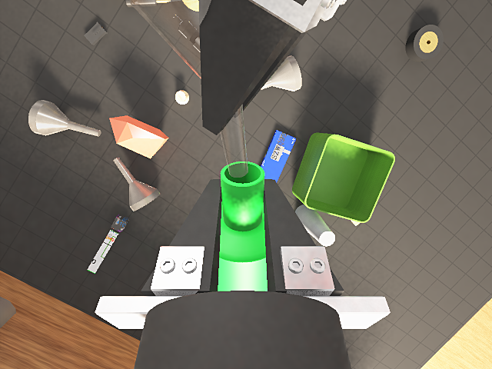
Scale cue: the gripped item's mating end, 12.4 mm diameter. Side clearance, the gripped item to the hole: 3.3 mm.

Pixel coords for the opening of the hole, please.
(242, 172)
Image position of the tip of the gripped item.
(238, 171)
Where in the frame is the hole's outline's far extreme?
(242, 163)
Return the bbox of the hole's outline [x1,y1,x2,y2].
[224, 163, 260, 183]
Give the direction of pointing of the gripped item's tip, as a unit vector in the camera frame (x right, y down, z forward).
[0.11, 0.76, 0.64]
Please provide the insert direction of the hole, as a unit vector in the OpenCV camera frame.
[0.00, 0.80, 0.60]
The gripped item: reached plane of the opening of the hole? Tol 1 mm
yes
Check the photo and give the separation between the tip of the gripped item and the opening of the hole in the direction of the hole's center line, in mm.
0.8
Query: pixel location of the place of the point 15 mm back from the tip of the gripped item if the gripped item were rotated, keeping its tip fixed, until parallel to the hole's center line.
(238, 145)
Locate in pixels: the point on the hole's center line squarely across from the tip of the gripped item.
(242, 171)
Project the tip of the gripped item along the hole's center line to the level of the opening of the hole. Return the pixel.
(238, 172)
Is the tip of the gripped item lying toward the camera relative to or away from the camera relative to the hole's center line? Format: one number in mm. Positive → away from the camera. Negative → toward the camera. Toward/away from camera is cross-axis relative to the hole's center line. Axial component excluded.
-0.2
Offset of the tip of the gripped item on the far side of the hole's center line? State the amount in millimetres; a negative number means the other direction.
-0.2
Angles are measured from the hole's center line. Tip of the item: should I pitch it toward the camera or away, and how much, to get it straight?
Toward, 4°
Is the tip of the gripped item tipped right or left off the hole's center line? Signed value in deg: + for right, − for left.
6
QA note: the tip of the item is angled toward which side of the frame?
Right
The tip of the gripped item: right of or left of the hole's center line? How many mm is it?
2.1 mm left
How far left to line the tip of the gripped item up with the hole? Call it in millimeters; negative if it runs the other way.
-2.1
